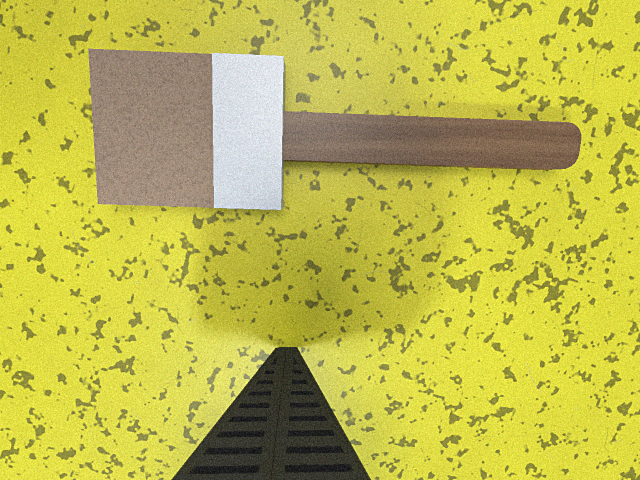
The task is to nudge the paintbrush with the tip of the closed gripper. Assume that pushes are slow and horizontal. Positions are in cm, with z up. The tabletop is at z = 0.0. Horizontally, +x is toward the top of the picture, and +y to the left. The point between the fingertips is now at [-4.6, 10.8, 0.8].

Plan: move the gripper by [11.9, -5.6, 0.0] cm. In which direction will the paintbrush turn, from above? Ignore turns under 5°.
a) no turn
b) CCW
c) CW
b

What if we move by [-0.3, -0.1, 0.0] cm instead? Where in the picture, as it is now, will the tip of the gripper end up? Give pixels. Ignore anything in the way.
[289, 360]

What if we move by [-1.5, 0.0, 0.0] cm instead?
[287, 386]
